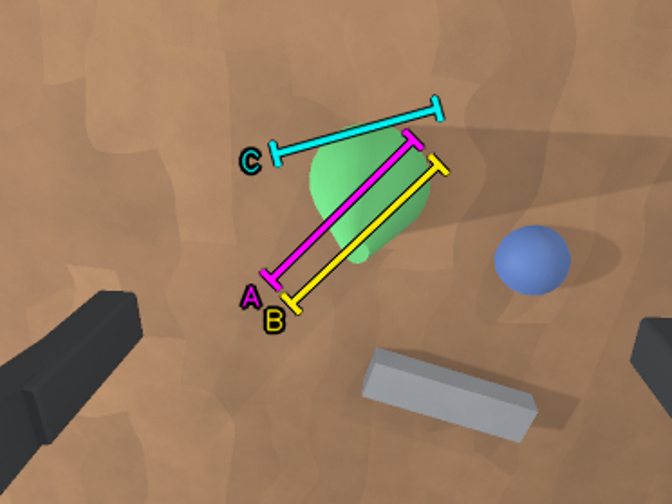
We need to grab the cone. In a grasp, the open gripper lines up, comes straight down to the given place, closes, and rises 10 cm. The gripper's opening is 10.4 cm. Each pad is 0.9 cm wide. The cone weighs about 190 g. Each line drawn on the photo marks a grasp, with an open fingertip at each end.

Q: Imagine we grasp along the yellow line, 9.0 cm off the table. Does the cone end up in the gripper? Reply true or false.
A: true
